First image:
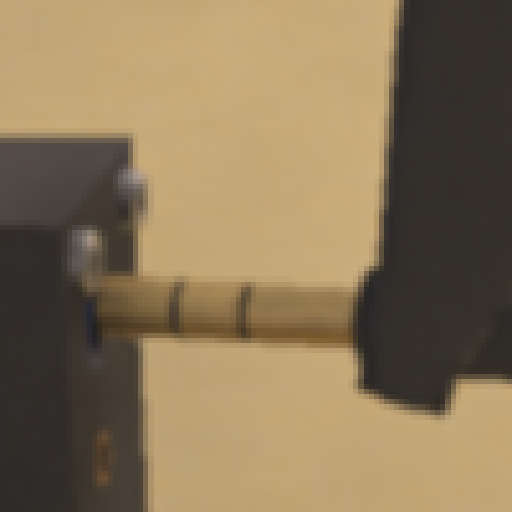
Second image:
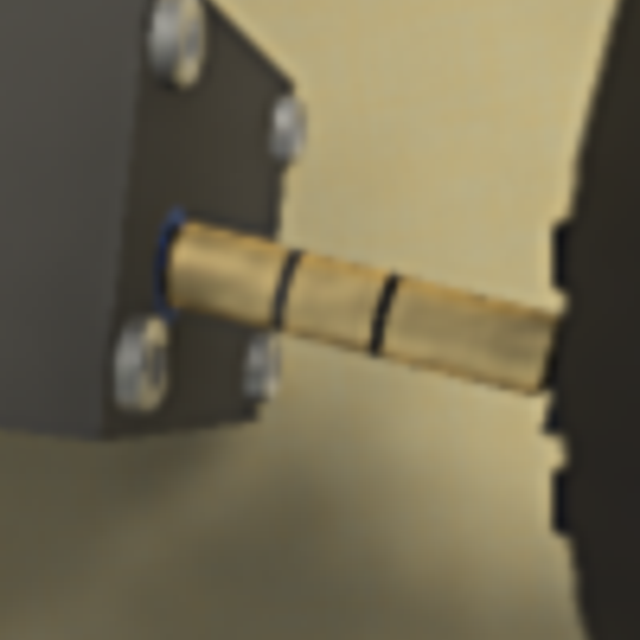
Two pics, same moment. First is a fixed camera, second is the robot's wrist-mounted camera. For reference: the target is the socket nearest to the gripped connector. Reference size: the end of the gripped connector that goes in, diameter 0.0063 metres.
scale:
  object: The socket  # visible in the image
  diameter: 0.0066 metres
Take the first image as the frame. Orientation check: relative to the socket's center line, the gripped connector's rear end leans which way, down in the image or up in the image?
down

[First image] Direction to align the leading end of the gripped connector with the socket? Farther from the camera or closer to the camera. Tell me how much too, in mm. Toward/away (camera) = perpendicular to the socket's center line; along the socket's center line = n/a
0 mm

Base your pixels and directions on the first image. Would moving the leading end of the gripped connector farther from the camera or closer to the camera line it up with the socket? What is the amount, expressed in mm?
0 mm

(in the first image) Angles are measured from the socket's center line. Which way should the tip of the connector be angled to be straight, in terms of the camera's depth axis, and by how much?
Toward the camera, 7.7°

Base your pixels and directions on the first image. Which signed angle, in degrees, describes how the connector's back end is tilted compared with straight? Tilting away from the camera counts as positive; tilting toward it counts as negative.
-7.7°
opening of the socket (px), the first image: [96, 326]
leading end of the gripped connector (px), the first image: [99, 304]
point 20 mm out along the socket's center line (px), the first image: [281, 330]
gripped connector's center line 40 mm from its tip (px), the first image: [461, 325]
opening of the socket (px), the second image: [171, 267]
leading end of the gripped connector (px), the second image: [170, 261]
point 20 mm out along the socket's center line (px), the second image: [430, 293]
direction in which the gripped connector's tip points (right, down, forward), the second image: [-0.95, -0.25, 0.19]
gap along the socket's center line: 0 mm
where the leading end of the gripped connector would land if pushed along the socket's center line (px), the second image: [164, 261]
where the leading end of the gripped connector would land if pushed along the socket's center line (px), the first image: [95, 304]
